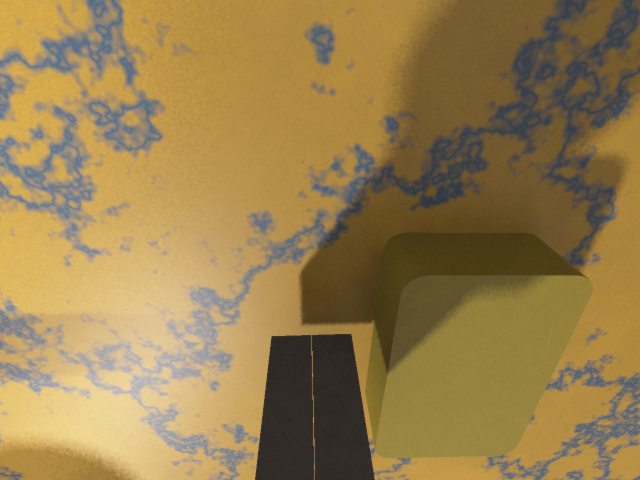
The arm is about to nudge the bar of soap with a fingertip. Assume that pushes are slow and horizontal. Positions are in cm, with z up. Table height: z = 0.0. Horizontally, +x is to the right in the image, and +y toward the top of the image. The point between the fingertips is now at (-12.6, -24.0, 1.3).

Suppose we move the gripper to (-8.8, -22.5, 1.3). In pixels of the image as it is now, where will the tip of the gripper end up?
(429, 320)

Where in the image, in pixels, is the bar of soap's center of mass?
(454, 353)

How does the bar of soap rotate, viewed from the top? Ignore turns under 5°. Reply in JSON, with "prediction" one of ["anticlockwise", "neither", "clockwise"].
{"prediction": "clockwise"}
